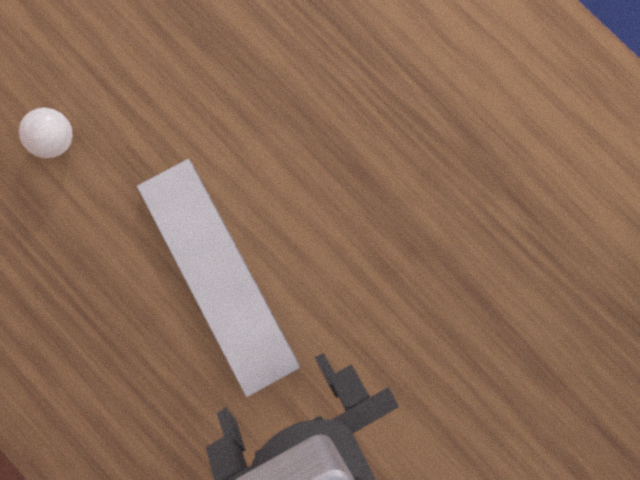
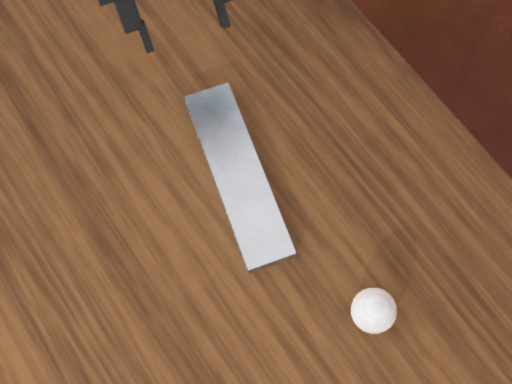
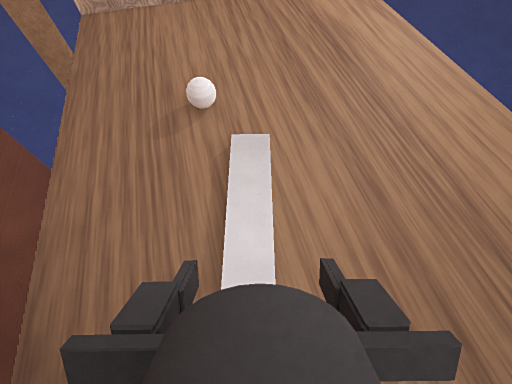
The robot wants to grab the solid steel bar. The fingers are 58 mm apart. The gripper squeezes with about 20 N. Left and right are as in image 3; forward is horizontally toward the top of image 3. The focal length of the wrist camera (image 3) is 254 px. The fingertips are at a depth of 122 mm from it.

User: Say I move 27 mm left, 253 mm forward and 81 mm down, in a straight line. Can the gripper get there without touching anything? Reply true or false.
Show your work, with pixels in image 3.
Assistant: Path of the gripper's tip: [258, 271] to [236, 85]
Height above the table: 102 mm to 20 mm
After 246 mm, a finger hits the ball at [209, 89].
Answer: false

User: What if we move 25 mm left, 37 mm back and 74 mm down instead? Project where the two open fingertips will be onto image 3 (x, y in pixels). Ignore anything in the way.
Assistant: [177, 358] and [265, 357]

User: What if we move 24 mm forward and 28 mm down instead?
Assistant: [212, 245] and [305, 244]
